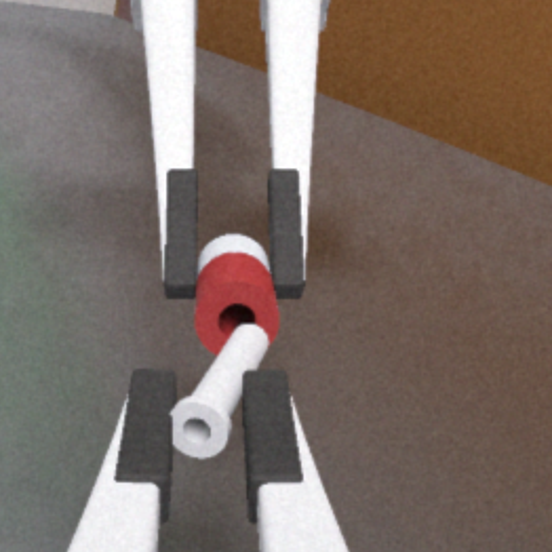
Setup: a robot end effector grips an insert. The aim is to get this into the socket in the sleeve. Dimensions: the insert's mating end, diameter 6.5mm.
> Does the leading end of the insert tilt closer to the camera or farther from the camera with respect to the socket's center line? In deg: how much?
farther, 2 deg
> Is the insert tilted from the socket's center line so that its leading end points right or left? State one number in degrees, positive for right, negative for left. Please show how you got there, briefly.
Leading end at (249, 341)
30 mm back along its center line: (202, 420)
If it were straight, that would be at (258, 425)
The difference has a component of 55.5 px left
At about 7.2 px/mm, that's 55.5 / 7.2 = 7.7 mm
Its rear end leans asin(7.7 / 30) = 15° that way, so its leading end points right
Final answer: 15
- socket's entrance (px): (237, 321)
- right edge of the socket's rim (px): (256, 319)
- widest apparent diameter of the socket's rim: 39 px
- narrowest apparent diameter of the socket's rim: 35 px
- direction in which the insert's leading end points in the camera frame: [0.28, -0.17, 0.95]
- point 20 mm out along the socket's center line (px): (240, 366)
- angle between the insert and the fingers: 16 deg
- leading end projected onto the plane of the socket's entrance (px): (247, 317)
